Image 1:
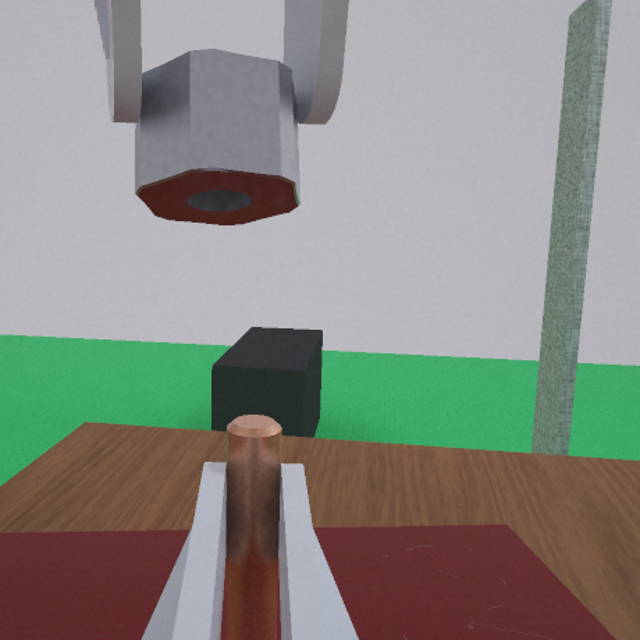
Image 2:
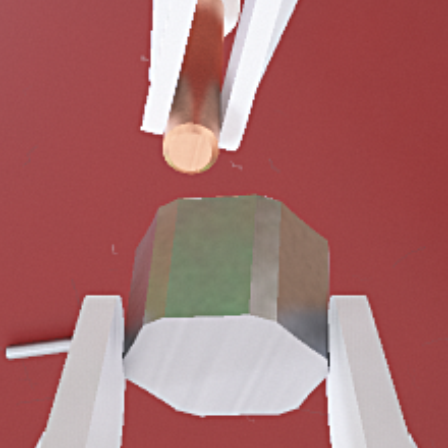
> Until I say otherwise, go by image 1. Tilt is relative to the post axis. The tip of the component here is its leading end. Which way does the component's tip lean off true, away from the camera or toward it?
Toward

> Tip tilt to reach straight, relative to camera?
22° away from the camera.

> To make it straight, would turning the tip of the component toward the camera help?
No

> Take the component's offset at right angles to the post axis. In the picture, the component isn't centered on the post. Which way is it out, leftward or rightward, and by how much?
Leftward, 5 mm

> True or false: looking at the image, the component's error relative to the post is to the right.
False

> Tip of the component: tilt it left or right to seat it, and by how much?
Left by 2°

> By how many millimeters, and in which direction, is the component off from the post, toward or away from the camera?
6 mm toward the camera

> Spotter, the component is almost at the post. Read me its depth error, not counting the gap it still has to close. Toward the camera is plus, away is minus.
+6 mm

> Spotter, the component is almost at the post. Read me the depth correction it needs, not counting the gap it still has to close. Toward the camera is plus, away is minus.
-6 mm
